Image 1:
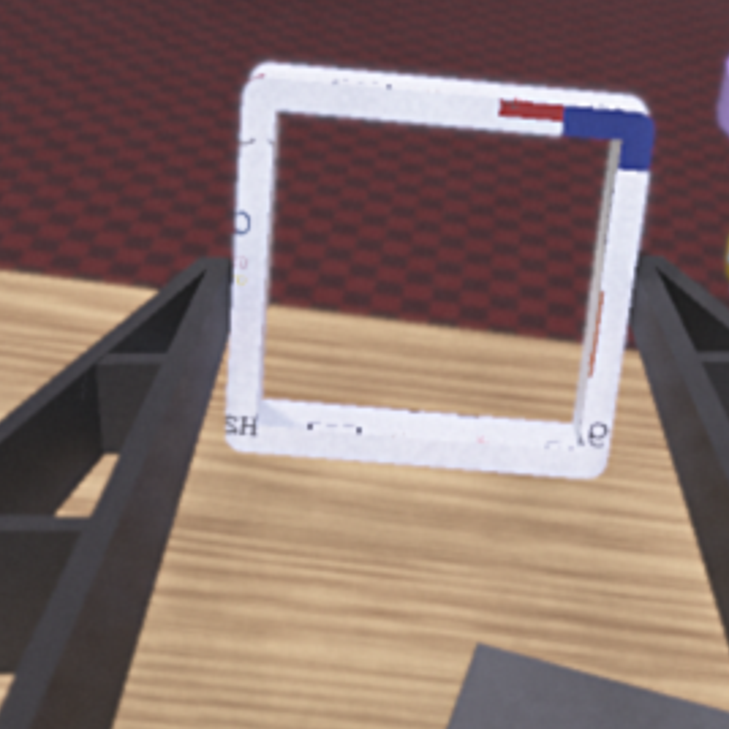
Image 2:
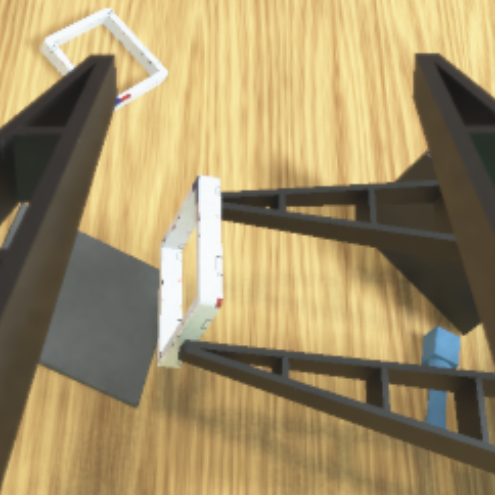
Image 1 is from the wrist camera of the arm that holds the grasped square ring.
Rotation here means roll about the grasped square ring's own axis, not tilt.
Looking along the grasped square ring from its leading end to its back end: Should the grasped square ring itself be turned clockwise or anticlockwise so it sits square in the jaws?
Clockwise
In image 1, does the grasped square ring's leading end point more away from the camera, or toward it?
Away
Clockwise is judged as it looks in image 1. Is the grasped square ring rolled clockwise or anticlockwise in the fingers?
Clockwise
